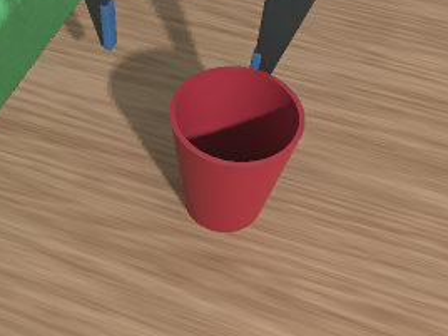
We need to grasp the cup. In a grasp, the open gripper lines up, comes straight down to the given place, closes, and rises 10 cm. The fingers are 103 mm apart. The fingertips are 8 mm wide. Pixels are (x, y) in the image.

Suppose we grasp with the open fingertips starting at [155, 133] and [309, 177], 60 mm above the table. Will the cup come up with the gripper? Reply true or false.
true
